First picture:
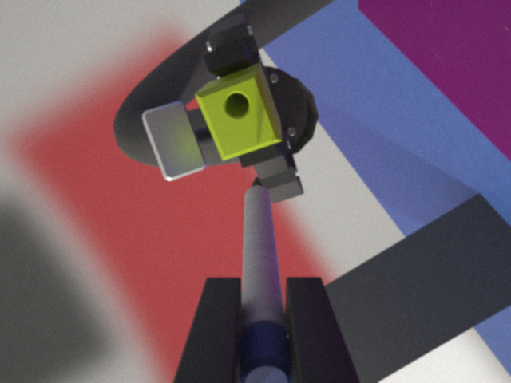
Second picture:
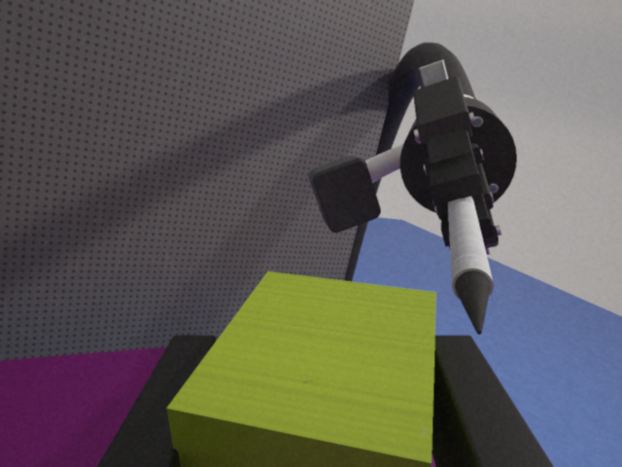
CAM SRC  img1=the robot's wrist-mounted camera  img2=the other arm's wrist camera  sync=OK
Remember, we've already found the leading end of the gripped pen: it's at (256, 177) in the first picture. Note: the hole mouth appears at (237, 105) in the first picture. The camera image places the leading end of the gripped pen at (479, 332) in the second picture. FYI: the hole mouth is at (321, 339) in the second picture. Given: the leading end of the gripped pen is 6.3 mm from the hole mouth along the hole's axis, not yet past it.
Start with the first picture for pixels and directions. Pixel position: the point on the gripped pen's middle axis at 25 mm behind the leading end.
(257, 202)
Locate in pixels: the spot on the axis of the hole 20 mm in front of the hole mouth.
(231, 116)
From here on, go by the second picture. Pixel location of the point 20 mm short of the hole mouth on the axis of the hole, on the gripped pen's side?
(341, 288)
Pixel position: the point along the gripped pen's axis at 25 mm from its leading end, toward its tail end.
(471, 277)
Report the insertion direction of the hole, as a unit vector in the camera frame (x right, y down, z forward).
[-0.26, 0.38, -0.89]
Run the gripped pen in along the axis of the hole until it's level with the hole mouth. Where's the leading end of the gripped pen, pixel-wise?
(481, 353)
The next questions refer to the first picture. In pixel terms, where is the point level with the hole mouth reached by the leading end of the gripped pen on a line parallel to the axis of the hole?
(257, 172)
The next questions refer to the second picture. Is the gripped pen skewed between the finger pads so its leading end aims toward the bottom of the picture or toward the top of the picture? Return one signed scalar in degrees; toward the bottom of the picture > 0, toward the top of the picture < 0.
-1
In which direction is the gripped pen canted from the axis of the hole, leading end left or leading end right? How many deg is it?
0°
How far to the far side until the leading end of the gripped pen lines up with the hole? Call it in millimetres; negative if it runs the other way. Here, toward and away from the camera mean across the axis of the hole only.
3.7
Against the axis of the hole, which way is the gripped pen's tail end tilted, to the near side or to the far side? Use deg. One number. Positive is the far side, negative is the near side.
4
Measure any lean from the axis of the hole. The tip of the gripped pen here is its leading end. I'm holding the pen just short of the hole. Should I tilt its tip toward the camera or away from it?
Away from the camera.
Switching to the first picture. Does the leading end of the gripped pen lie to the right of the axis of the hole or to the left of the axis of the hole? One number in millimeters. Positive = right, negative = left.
13.9
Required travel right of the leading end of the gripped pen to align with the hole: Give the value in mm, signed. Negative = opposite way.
-13.9
